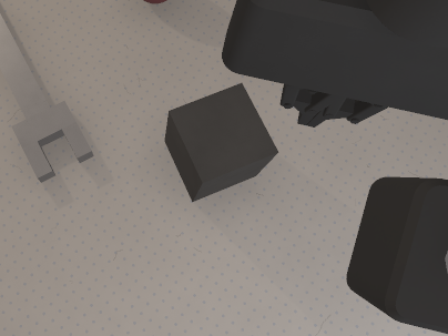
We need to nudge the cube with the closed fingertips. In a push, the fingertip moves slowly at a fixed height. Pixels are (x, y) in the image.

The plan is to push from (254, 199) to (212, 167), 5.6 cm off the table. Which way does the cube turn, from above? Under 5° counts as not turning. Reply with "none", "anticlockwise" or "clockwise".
clockwise
